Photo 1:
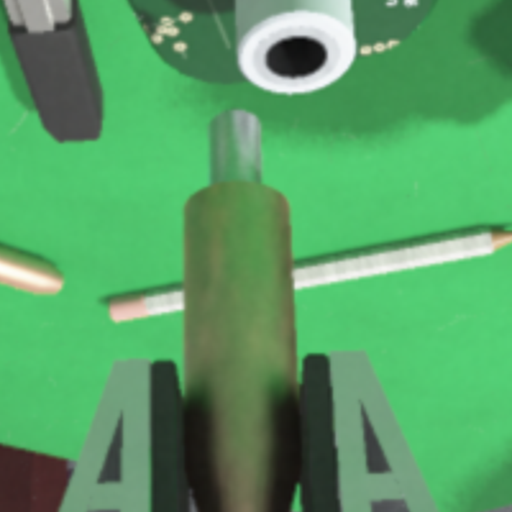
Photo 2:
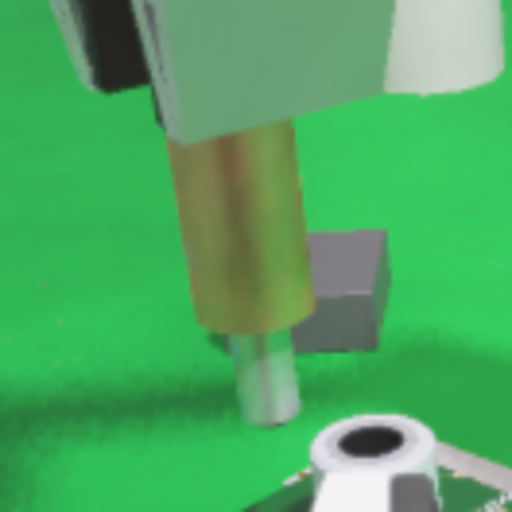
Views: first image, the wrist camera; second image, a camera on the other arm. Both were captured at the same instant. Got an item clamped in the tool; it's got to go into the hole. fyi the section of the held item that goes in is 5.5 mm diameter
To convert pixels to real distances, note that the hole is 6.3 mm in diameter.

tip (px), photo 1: [234, 120]
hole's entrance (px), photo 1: [296, 57]
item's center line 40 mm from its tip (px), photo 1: [243, 490]
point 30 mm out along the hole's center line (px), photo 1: [315, 332]
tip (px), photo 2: [271, 418]
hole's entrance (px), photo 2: [371, 442]
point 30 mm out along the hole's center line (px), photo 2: [335, 126]
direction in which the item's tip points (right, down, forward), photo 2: [0.06, 0.85, 0.52]
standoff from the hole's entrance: 2 mm
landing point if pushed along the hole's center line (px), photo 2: [274, 439]
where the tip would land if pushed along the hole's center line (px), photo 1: [233, 104]
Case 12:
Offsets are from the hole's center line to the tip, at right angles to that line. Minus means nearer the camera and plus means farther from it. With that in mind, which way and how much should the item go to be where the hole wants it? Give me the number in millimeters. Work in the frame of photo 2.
-3 mm
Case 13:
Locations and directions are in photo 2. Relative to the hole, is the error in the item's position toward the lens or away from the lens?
Away from the lens
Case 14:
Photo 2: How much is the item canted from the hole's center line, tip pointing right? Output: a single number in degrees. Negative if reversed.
0.0
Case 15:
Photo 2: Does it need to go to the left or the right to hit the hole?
right
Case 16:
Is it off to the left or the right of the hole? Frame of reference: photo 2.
left
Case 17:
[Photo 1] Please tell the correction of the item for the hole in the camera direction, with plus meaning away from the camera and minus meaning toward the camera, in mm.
-6 mm
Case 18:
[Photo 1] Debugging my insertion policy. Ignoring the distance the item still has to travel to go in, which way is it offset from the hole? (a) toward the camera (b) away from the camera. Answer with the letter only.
b
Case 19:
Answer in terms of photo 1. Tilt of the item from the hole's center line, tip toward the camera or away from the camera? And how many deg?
away, 0.3°
